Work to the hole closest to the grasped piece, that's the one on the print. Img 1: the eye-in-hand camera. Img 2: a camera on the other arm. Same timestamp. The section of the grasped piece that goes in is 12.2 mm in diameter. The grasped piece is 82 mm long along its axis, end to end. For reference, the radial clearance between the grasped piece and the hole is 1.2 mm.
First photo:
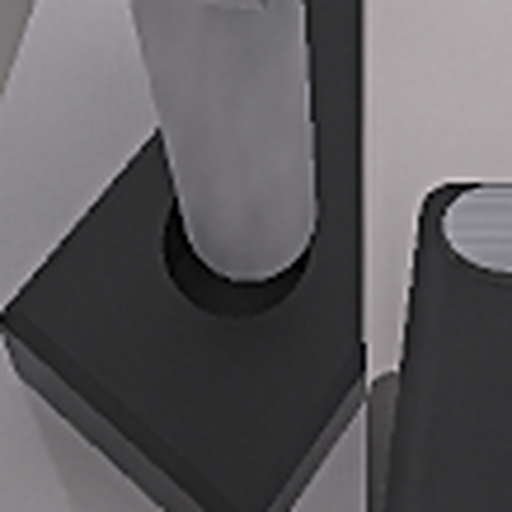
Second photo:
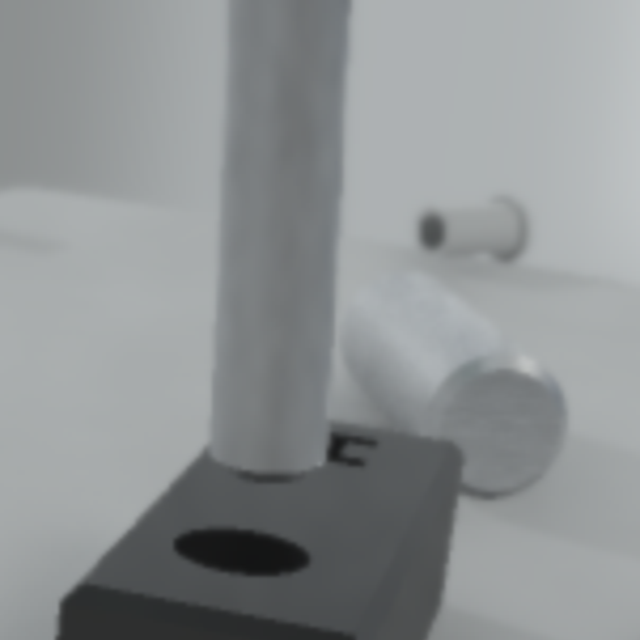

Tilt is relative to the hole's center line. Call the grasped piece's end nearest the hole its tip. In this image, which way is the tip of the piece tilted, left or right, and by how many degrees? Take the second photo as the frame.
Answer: Right, 3 degrees
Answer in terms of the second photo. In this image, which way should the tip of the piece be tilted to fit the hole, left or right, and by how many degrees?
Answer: Left, 3 degrees
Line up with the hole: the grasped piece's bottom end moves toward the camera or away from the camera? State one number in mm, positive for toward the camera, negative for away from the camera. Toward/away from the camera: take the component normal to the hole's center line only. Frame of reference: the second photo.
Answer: 0
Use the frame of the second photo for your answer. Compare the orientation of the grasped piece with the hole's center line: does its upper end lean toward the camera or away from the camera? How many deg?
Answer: toward, 2°
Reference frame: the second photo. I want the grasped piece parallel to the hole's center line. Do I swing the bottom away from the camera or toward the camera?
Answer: toward
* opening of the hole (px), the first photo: [237, 238]
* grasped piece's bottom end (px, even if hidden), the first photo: [251, 217]
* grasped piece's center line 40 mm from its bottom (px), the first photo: [223, 38]
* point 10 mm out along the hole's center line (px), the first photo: [238, 204]
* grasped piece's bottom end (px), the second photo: [266, 469]
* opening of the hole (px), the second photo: [241, 551]
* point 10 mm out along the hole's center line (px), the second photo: [253, 460]
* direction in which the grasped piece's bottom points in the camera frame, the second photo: [-0.01, 0.96, 0.28]
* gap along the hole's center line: 9 mm
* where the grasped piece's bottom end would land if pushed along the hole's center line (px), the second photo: [256, 553]
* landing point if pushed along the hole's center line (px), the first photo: [250, 248]
